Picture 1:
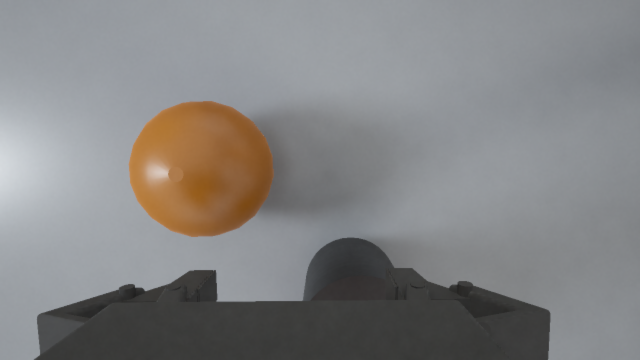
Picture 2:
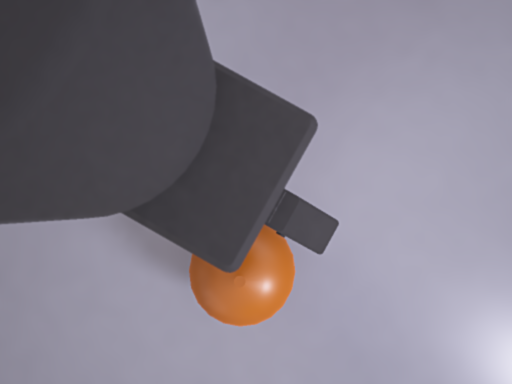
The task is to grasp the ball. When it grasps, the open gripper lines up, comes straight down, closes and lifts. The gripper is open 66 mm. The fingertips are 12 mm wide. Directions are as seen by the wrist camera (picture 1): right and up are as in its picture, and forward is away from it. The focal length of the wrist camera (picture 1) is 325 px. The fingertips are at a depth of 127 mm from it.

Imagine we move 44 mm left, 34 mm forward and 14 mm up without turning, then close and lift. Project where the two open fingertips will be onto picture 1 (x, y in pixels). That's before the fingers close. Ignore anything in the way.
(150, 233) and (282, 232)

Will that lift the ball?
No.

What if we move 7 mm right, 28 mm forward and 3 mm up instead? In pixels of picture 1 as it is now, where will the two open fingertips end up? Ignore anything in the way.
(249, 259) and (388, 258)

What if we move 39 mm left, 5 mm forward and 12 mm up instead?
(125, 252) and (286, 250)

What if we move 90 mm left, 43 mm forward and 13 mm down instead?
(72, 283) and (197, 282)

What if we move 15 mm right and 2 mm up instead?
(255, 279) and (423, 277)
